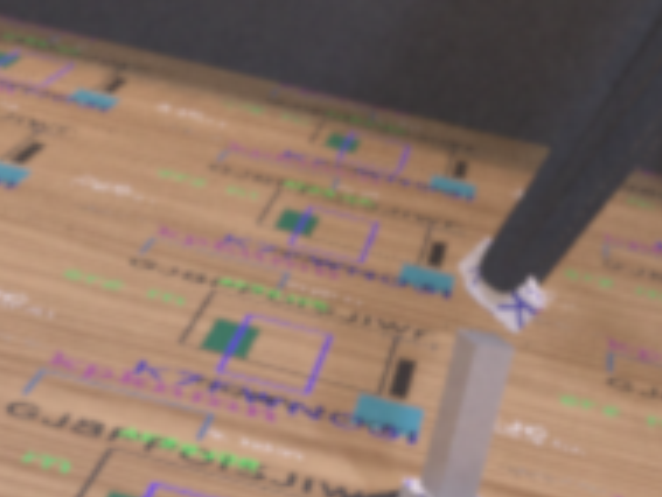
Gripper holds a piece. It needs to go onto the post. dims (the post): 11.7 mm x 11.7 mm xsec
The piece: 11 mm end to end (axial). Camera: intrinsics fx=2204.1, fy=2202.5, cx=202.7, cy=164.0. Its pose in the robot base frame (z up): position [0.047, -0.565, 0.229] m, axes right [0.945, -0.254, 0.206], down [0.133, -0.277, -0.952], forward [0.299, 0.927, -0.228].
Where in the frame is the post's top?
(486, 338)
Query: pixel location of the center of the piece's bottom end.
(486, 299)
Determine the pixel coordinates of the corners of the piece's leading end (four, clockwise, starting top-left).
(458, 263), (505, 306), (515, 335), (467, 291)
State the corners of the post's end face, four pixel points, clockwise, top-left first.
(457, 329), (494, 332), (514, 348), (476, 344)
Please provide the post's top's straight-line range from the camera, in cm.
60.4 cm
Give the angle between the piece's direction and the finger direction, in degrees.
10.7°
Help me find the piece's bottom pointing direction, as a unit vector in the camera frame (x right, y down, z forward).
[-0.69, 0.68, 0.24]
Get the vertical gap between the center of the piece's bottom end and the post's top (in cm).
1.00 cm
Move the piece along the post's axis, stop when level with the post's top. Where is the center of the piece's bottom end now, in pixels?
(477, 333)
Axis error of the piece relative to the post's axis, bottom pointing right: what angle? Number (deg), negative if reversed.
-31.9
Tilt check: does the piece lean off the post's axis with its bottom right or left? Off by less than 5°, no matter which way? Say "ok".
left
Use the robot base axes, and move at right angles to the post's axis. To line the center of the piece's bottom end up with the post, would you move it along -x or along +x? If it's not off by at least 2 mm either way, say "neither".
neither
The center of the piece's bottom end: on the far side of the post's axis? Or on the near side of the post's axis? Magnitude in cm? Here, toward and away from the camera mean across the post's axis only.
Can't tell exactly from this view: probably between 0.90 cm to the near side and 0.60 cm to the far side. A closer look or another angle would help.
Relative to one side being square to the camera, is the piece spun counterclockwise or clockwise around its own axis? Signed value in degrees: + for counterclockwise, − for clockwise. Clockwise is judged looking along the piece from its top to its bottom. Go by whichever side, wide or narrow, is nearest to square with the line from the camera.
23.0
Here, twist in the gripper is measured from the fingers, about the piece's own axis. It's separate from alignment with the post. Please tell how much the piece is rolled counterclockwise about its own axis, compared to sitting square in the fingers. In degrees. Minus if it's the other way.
30.0
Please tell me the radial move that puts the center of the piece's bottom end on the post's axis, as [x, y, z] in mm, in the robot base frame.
[0.8, -3.9, 0.0]
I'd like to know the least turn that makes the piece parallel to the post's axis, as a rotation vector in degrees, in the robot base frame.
[-13, -29, 0]
